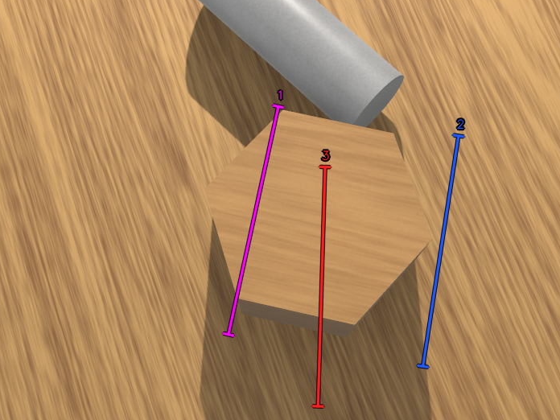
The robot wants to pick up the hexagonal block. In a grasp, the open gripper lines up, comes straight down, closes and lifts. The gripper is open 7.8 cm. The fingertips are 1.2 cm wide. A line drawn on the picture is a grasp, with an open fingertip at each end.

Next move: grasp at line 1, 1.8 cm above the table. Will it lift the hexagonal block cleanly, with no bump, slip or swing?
Yes
